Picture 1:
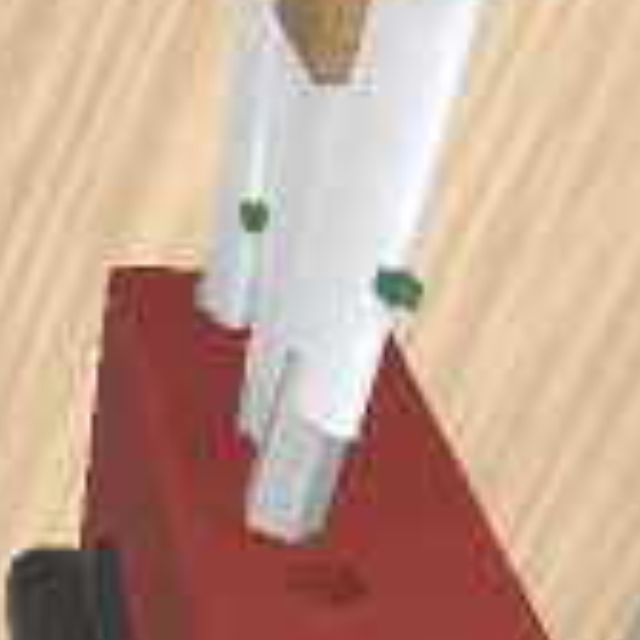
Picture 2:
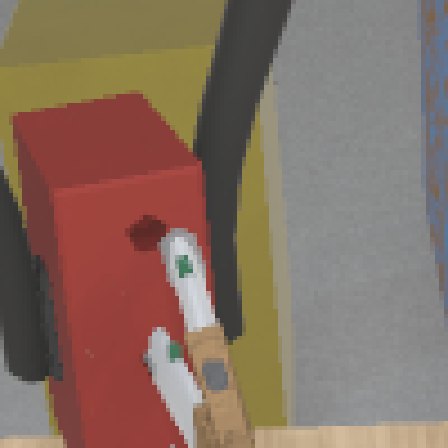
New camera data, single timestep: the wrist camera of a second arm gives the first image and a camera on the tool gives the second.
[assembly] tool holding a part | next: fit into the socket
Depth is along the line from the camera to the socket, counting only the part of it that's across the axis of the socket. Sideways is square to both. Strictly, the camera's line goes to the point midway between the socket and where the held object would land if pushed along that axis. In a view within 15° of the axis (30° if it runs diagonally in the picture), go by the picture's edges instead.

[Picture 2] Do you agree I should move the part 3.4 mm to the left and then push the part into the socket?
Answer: No. Tilt the part's back end 6° to the right and 5° toward the top of the picture, pivoting on its tip. Roll it 10° clockwise, as seen from its back end. Then make that move, and guide it straight in.
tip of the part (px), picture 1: (278, 522)
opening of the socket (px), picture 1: (325, 577)
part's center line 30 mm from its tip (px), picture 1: (405, 76)
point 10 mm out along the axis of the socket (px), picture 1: (349, 444)
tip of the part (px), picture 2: (178, 242)
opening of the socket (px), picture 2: (148, 234)
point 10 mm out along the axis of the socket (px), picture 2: (164, 259)
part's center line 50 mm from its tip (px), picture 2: (233, 435)
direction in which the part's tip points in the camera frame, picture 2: [0.05, -0.46, 0.88]
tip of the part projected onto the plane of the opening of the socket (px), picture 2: (171, 233)
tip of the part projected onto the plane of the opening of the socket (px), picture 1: (270, 569)
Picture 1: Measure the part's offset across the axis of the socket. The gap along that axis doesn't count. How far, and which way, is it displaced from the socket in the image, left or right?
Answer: 3.4 mm left
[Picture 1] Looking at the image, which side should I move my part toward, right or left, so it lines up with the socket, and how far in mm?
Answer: Right, 3.4 mm
